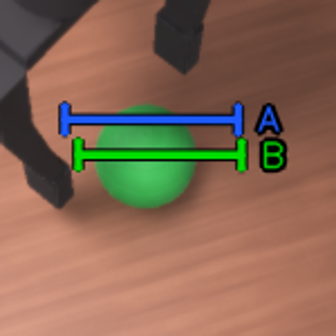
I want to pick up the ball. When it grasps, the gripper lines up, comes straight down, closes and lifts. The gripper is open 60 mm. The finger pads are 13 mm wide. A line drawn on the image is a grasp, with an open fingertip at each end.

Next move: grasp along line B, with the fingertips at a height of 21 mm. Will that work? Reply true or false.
true
